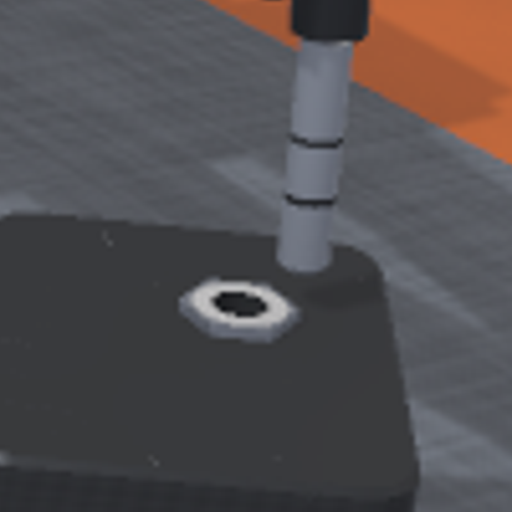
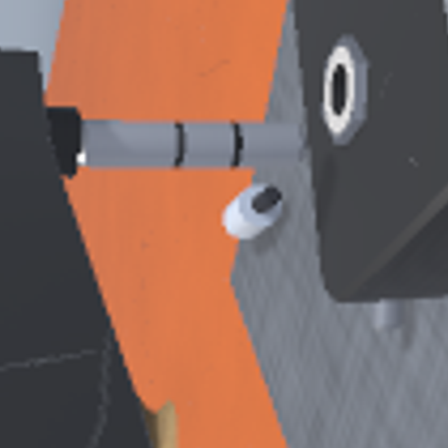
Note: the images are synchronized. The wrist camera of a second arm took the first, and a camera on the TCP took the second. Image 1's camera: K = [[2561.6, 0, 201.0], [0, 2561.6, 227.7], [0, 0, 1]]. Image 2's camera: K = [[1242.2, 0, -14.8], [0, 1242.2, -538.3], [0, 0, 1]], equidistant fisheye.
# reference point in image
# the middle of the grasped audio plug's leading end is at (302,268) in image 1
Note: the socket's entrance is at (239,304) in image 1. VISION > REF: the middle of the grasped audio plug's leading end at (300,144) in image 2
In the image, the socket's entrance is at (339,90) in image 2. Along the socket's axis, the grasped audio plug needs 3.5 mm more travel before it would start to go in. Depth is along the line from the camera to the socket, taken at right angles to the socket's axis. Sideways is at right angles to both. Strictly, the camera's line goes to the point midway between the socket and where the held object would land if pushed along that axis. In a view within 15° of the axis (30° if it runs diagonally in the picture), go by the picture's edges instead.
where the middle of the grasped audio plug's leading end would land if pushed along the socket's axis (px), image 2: (325,144)

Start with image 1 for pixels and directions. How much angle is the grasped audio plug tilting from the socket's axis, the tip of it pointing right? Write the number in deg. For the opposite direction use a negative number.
+2

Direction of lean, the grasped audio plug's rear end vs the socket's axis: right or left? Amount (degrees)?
left, 2°
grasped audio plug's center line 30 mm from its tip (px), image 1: (327,31)

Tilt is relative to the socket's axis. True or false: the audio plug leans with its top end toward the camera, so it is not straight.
False

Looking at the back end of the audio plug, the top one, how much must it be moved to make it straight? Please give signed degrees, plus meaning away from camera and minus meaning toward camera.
-2°
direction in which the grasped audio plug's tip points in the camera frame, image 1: [-0.09, 0.93, 0.37]
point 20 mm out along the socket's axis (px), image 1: (260,150)
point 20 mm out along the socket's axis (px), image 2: (188,87)
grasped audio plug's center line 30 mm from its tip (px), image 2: (74,142)

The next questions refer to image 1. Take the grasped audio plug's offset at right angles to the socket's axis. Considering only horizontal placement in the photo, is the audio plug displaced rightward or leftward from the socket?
It's displaced rightward.
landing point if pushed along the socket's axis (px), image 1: (298,293)

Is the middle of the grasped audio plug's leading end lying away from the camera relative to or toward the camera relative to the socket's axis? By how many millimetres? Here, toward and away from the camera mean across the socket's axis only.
away, 5 mm

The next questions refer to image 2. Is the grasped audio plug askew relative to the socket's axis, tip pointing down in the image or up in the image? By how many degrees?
up, 1°

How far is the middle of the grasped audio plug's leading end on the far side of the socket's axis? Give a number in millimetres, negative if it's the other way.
+4

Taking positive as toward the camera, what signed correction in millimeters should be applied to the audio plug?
+4 mm
